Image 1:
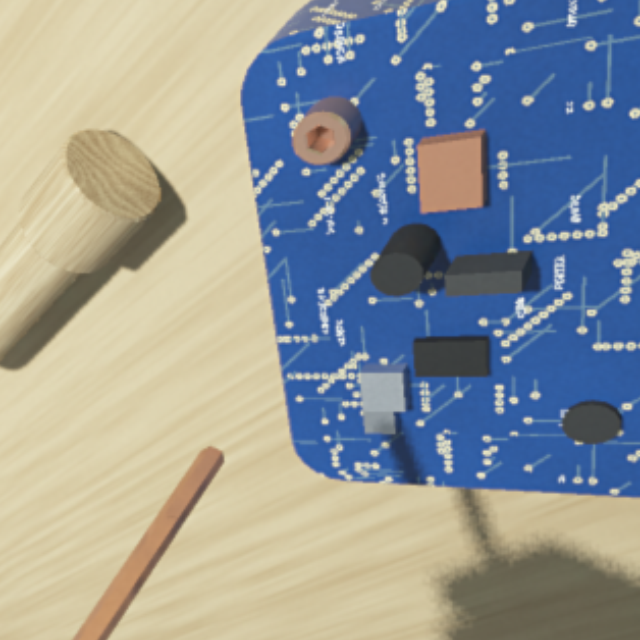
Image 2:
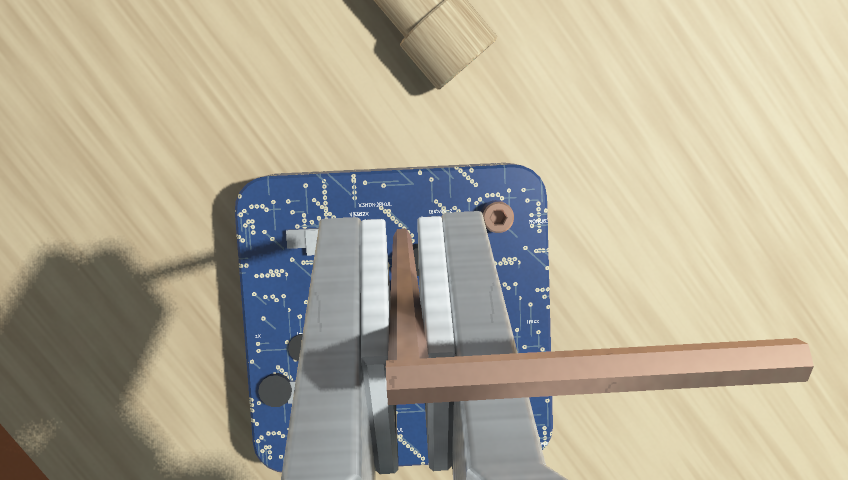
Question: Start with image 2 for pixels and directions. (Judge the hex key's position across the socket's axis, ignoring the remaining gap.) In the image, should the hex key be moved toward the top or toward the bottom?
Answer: Bottom
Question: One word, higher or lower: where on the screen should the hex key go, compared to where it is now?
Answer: lower
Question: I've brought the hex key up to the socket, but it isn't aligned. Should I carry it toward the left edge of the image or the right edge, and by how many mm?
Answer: The right edge, 22.0 mm
